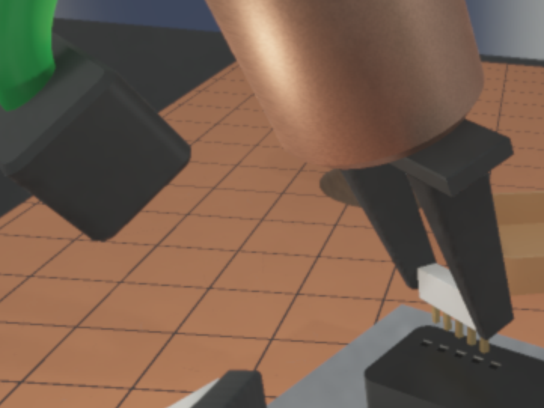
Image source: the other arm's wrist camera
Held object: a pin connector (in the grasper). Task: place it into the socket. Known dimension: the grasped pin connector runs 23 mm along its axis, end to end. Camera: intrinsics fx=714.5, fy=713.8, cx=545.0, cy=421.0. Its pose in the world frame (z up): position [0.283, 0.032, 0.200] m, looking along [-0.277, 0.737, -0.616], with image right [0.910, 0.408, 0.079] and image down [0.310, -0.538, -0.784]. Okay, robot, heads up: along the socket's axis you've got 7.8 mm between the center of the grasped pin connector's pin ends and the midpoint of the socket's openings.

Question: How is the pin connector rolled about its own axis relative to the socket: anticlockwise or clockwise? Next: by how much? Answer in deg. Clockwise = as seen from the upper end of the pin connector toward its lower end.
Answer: Clockwise, 24°
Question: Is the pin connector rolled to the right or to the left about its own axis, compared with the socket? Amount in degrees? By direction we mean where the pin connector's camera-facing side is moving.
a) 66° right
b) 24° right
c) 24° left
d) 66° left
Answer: c
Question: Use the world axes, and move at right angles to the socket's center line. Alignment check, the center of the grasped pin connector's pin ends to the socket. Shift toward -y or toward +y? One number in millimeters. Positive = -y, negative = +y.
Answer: 1
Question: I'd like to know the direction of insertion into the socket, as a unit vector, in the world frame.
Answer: [0.00, 0.00, -1.00]
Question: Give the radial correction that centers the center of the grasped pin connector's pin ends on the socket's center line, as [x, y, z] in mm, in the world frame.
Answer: [0.5, -1.4, 0.0]
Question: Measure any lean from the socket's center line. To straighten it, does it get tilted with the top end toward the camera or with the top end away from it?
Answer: Top toward
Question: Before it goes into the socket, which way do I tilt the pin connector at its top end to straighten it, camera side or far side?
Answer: Camera side
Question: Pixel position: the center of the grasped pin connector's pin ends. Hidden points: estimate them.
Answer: (459, 336)
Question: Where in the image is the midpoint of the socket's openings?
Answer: (458, 354)
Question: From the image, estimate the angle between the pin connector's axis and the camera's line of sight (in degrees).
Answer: 62°
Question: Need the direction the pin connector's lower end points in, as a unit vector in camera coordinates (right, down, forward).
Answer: [-0.04, 0.83, 0.56]
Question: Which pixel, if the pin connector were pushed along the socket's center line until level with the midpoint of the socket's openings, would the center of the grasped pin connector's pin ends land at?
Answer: (459, 352)
